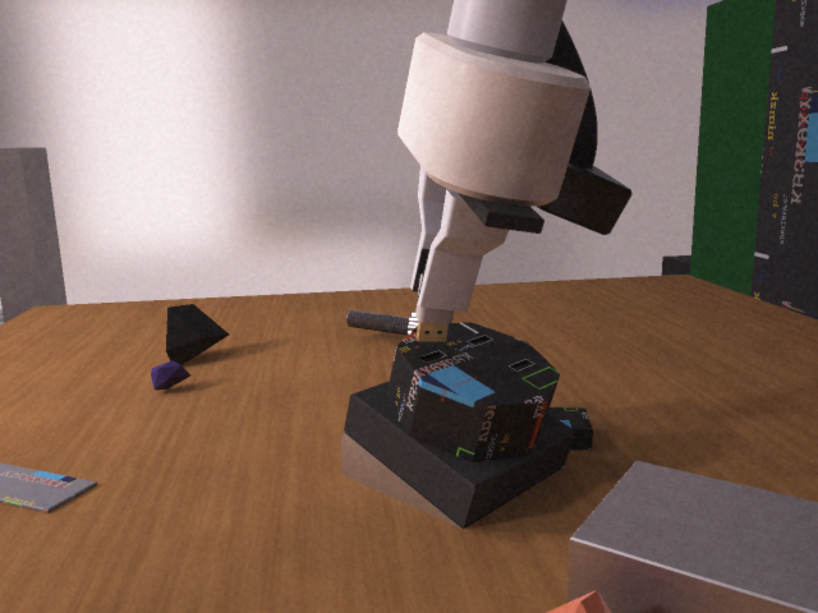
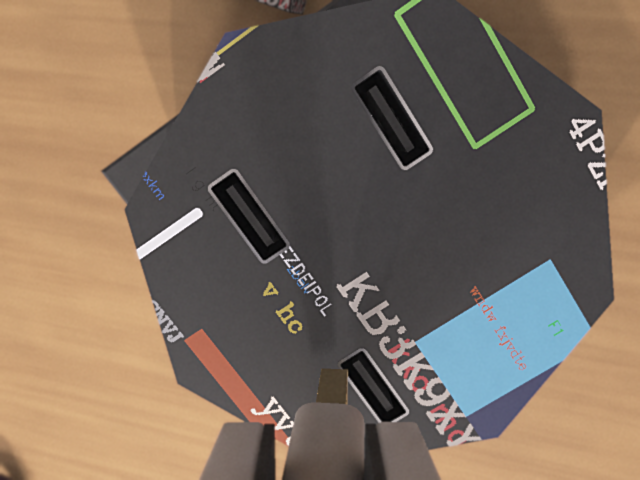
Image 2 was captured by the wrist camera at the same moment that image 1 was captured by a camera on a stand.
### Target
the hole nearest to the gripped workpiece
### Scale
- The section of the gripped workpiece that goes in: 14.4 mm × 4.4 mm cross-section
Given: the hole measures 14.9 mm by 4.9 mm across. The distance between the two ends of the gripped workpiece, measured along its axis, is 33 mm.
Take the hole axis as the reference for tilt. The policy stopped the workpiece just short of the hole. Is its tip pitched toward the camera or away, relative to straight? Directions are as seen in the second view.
Its tip is pitched toward the camera.
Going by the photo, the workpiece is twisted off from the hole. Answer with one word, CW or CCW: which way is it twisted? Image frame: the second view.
CW
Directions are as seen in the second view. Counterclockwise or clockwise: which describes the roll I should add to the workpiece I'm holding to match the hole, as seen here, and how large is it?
Counterclockwise, 34°.
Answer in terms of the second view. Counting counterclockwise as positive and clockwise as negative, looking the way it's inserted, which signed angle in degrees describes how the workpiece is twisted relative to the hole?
-34°
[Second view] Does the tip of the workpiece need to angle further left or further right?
Further left
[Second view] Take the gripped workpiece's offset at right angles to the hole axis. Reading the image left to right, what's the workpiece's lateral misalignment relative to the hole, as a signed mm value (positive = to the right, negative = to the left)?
-7 mm
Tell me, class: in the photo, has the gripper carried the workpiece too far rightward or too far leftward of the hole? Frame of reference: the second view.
It has carried it too far leftward.
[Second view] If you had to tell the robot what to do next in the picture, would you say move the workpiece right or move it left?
I'd say move it right.
